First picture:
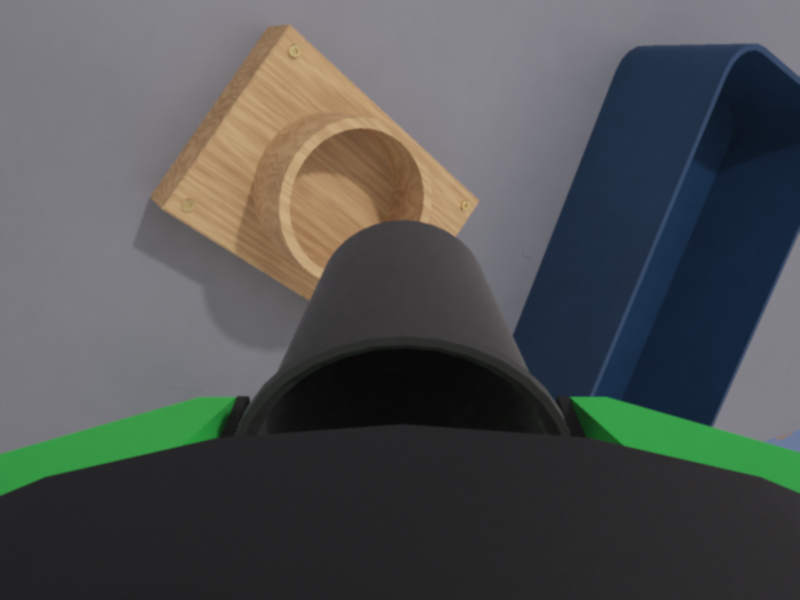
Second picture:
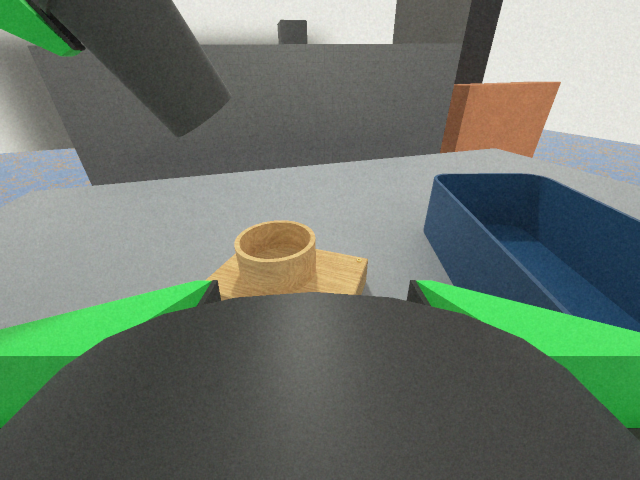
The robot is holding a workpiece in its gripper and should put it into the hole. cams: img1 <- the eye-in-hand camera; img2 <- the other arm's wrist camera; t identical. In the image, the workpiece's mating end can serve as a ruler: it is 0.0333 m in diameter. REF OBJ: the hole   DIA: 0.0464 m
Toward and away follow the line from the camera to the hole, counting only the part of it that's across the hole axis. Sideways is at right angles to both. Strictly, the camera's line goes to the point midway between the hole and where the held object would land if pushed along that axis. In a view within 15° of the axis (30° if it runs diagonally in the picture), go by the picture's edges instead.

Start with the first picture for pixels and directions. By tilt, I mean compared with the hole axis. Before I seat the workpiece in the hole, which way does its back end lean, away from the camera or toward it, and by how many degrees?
Toward the camera, by 24 degrees.
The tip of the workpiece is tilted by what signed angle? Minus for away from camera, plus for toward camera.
-24°
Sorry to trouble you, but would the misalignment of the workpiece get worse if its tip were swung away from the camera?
Yes
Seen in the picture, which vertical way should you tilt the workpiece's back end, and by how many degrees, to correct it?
Up, 18°
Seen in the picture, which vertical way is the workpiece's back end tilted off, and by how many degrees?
Down, 18°
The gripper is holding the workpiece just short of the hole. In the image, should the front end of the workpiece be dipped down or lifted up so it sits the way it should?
down
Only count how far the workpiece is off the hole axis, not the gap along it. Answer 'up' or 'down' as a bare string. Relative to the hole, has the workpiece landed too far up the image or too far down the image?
down
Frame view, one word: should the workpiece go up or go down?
up
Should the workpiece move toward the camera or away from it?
away
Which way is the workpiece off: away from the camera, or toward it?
toward
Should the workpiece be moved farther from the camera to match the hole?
Yes
